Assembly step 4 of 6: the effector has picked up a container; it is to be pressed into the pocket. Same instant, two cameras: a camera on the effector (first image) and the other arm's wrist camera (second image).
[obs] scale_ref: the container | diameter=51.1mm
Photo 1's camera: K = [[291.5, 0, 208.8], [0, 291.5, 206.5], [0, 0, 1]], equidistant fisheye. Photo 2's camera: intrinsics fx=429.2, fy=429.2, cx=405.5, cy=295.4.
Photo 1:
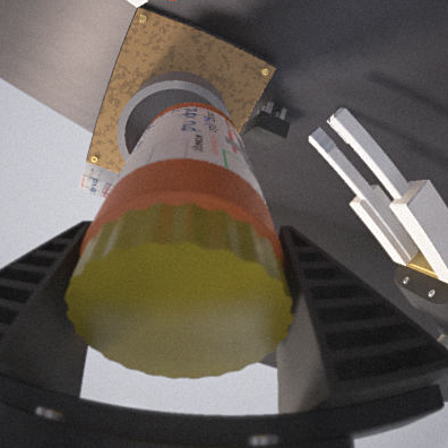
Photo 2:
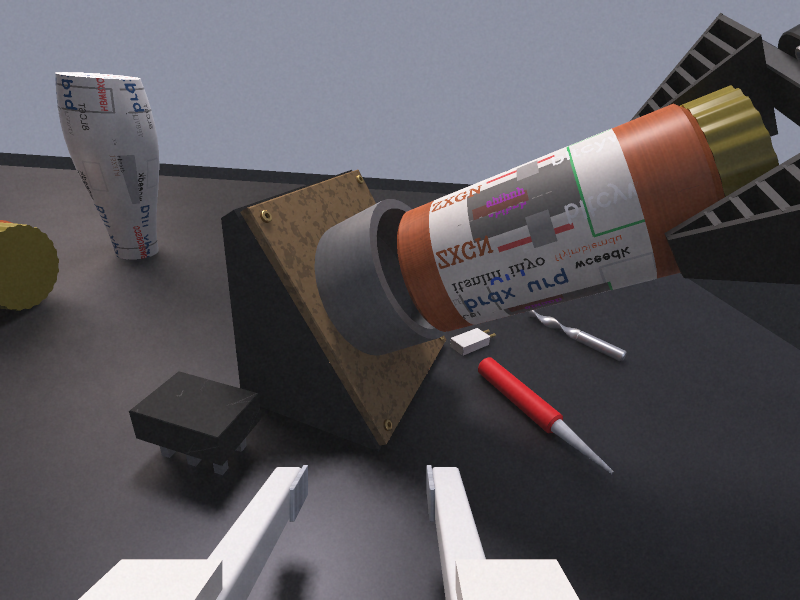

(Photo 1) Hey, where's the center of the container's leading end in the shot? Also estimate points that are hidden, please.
(192, 149)
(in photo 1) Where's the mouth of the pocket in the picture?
(174, 138)
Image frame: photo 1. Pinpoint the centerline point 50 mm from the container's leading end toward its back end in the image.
(187, 196)
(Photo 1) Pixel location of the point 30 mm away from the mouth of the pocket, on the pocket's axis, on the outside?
(170, 163)
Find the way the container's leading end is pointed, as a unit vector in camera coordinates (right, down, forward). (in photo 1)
[-0.02, -0.52, 0.86]
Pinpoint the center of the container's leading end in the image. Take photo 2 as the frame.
(427, 271)
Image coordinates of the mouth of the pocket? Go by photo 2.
(416, 267)
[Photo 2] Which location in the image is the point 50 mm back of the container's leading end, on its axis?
(550, 231)
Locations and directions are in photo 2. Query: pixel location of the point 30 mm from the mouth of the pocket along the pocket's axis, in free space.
(478, 242)
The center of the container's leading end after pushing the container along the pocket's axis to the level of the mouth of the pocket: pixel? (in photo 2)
(409, 278)
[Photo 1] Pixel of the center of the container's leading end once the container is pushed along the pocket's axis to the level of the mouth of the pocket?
(192, 143)
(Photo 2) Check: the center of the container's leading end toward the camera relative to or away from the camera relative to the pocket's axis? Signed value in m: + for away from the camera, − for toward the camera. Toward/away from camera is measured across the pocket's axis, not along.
-0.0095
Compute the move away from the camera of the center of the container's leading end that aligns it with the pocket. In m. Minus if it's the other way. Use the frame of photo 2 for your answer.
0.0095
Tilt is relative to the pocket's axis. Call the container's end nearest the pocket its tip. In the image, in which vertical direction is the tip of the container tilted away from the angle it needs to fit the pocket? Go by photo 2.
Up
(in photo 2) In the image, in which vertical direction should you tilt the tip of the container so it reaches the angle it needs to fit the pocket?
Down
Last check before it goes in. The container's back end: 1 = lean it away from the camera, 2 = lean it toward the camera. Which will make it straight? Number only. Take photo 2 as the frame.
2
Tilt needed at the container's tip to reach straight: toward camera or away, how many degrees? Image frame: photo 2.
Away, 3.8°
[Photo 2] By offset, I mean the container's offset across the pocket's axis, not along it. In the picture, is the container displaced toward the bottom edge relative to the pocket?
Yes
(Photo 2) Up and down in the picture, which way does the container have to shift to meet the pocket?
Up
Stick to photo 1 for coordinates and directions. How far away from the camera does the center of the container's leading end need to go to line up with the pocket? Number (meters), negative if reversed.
-0.0018
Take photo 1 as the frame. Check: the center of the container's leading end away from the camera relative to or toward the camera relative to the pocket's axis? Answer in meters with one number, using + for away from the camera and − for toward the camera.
0.0018
